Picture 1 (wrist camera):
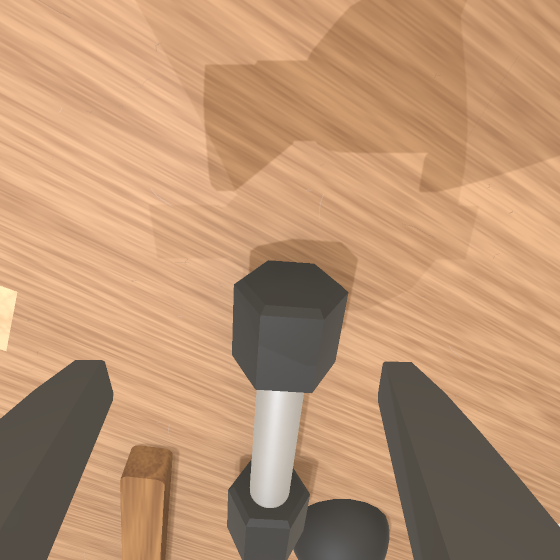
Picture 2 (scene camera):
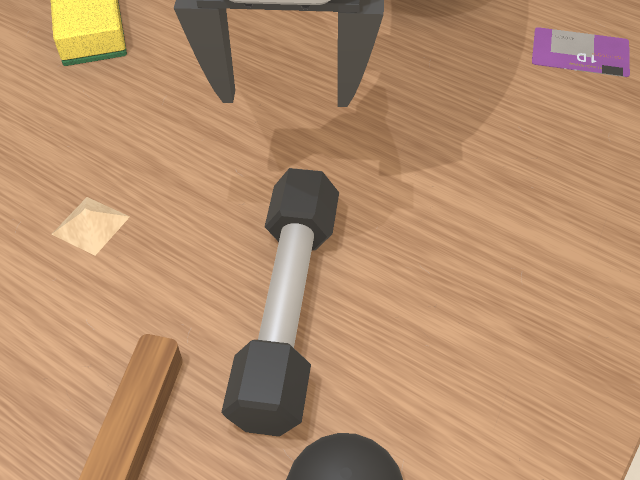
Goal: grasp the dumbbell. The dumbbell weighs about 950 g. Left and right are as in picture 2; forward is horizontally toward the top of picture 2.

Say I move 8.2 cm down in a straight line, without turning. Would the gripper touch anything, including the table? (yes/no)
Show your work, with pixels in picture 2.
Path of the gripper's tip: (285, 99) to (290, 178)
Height above the table: 9.5 cm to 1.4 cm
Nothing is in the way.
Answer: no
